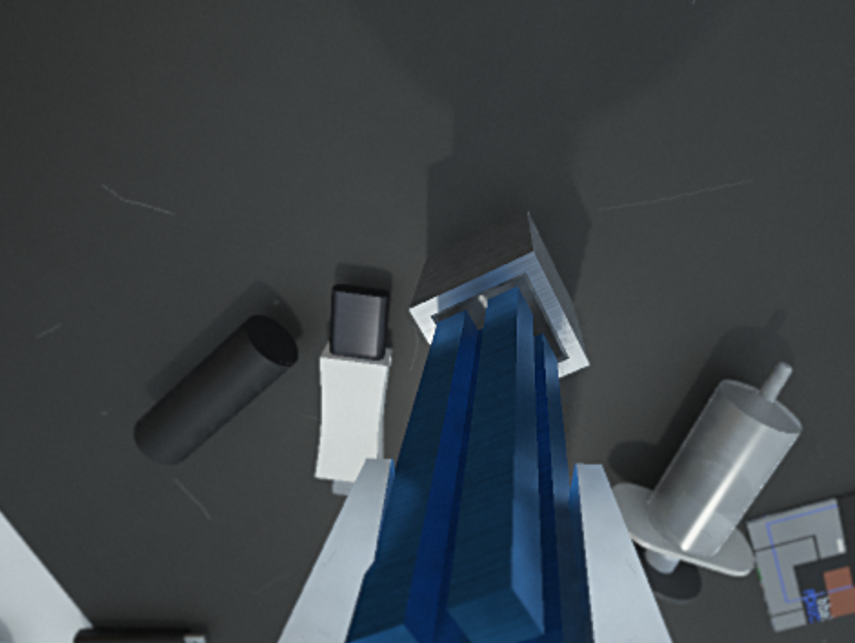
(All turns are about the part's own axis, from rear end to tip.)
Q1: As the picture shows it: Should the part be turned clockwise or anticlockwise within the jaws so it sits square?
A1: clockwise
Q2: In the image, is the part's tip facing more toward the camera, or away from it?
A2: away
